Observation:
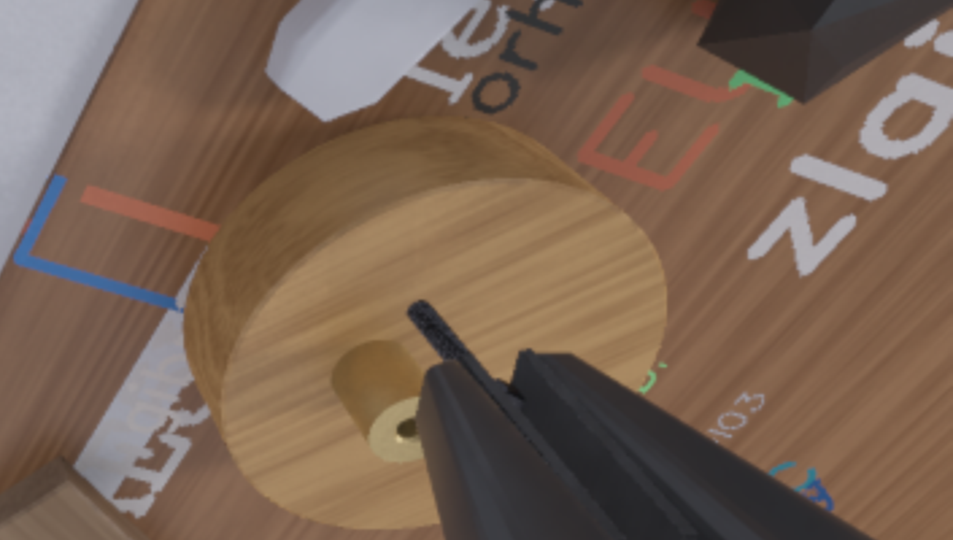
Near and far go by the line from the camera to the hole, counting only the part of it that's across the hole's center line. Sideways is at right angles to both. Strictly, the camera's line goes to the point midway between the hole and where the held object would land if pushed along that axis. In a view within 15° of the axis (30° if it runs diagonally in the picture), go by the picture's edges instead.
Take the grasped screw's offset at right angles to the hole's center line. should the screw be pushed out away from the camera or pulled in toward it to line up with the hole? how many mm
pushed out away from the camera, 20.4 mm
